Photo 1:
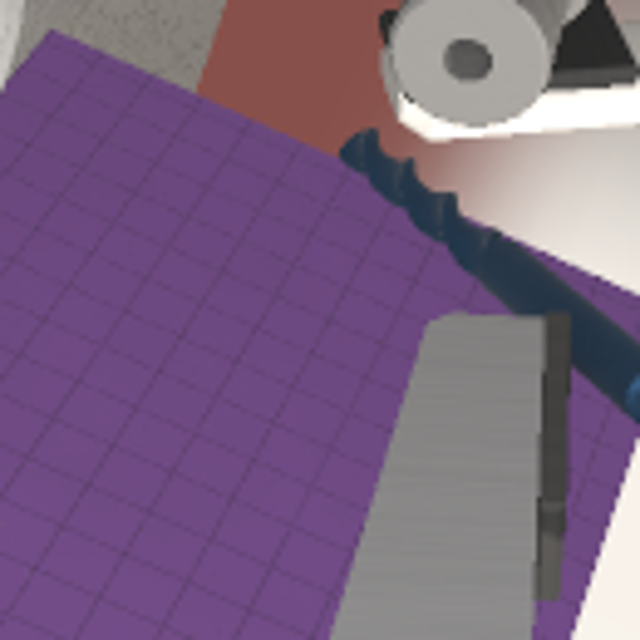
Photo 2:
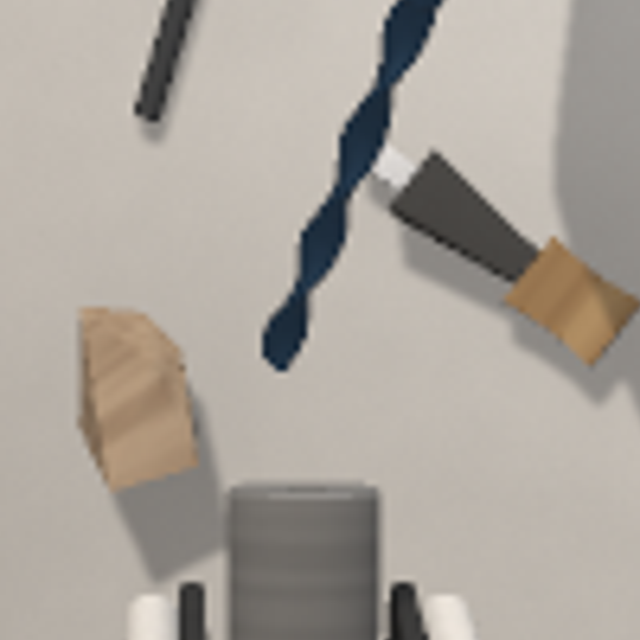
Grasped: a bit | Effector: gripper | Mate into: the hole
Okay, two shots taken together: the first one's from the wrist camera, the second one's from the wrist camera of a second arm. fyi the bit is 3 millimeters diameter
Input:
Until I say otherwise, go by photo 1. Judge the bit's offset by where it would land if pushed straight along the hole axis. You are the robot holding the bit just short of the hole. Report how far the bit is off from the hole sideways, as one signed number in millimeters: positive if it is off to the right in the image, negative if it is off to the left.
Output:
-4.8 mm
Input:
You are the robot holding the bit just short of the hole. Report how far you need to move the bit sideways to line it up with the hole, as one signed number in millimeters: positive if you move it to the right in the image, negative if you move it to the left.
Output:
+4.8 mm
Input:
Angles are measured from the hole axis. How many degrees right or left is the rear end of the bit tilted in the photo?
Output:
22° right.
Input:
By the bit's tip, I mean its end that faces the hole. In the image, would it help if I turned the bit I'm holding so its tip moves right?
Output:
Yes
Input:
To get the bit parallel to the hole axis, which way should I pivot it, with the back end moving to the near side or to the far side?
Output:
far side
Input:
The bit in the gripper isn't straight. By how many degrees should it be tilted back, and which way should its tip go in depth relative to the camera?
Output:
26°, tip toward the camera
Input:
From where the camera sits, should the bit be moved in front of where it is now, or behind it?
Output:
in front
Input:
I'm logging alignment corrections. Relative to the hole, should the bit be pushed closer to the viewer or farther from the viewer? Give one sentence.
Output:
It should be pushed closer to the viewer.
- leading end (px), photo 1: (358, 144)
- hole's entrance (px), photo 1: (467, 60)
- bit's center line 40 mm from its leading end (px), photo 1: (593, 344)
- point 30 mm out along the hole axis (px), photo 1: (377, 329)
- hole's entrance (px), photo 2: (304, 487)
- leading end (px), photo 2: (273, 361)
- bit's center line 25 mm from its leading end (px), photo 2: (407, 27)
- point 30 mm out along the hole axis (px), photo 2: (310, 38)
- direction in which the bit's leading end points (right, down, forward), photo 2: [-0.30, 0.74, 0.60]
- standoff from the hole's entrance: 8.7 mm
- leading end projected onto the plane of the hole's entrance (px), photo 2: (272, 481)
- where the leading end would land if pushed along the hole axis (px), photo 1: (385, 74)
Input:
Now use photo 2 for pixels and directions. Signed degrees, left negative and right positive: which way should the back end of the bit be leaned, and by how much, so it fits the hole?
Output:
-20°
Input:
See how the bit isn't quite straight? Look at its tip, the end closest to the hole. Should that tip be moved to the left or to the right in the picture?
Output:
Right
